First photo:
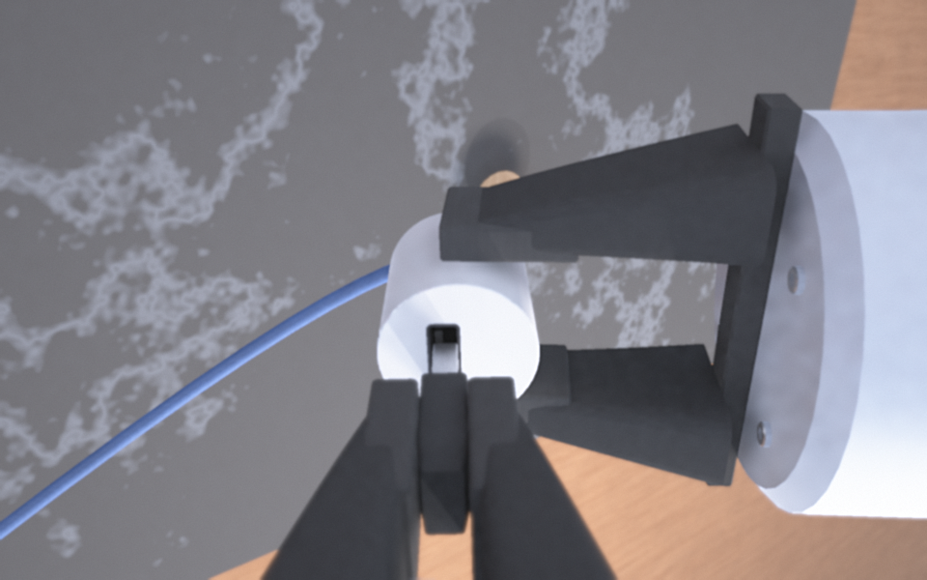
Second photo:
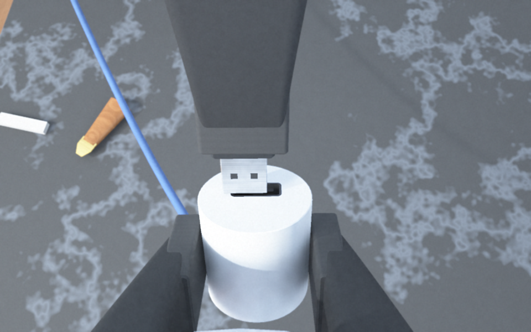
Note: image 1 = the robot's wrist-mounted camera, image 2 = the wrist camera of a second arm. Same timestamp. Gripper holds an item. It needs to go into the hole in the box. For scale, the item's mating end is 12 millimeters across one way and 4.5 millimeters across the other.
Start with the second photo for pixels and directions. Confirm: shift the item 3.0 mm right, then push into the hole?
Yes. It's already straight, so go ahead.
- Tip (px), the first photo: (446, 369)
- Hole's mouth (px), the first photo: (444, 354)
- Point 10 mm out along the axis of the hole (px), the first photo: (443, 386)
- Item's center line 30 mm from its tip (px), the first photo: (444, 479)
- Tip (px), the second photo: (245, 188)
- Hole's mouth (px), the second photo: (256, 189)
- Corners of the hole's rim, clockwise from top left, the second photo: (233, 184), (279, 183), (279, 195), (232, 195)
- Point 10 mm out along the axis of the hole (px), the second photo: (255, 158)
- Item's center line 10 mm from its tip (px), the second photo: (243, 157)
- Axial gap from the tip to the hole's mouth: 0.6 mm
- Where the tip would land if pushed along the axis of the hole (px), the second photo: (245, 190)
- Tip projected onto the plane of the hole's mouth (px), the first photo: (446, 367)
